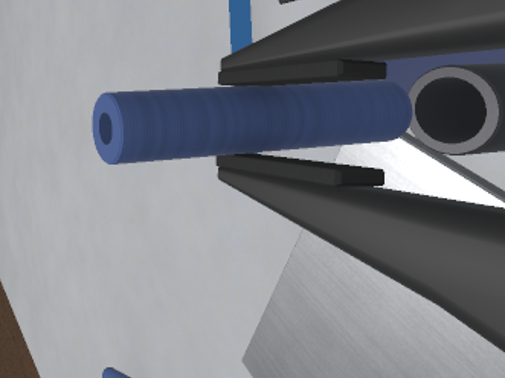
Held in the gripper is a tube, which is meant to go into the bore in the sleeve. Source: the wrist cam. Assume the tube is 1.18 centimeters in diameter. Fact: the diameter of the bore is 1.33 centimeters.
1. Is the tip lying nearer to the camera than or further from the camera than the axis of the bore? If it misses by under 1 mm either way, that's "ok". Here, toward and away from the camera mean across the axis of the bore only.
ok

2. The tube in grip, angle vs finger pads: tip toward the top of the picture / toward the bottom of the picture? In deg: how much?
Up, 5°

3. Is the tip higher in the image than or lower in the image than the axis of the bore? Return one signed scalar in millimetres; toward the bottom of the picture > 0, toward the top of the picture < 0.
-1

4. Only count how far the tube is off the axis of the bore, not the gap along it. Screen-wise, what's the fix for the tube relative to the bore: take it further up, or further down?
Take it further down on the screen.

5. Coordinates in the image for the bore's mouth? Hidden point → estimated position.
x=448, y=110

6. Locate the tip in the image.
x=381, y=110

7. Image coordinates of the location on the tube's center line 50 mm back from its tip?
x=142, y=126

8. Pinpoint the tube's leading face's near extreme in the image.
x=412, y=108

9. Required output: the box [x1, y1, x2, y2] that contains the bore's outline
[414, 77, 486, 143]

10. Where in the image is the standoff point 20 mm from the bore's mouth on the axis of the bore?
x=368, y=115

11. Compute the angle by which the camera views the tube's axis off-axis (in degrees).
41°

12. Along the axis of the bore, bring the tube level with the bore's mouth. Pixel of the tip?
x=447, y=106

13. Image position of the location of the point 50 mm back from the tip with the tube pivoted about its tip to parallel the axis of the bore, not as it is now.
x=143, y=125

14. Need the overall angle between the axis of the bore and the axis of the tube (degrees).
0°
